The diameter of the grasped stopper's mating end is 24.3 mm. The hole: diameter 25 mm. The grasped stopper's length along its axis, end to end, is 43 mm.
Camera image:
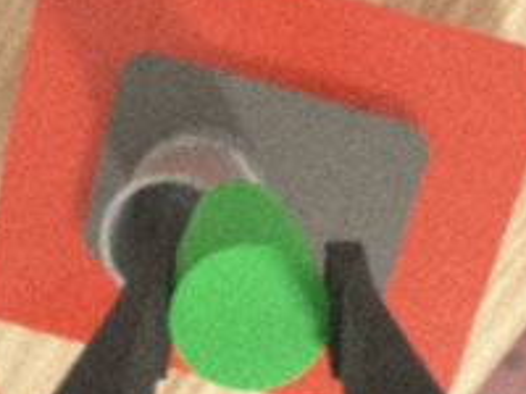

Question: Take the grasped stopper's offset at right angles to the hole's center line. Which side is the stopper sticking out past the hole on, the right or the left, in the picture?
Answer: right
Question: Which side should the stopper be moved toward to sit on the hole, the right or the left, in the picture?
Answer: left
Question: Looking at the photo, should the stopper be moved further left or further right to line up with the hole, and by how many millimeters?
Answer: Further left, 14.4 mm
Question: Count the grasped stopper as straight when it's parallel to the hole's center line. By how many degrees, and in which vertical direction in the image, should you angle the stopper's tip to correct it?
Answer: 9° down
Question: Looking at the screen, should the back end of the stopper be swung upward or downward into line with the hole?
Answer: upward
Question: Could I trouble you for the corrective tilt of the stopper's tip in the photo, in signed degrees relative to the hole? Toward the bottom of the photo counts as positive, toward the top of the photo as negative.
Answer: +9°
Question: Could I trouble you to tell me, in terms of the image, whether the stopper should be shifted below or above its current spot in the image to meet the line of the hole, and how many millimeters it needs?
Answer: Below, 4.7 mm
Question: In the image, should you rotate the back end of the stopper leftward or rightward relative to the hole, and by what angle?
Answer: Leftward, 7°
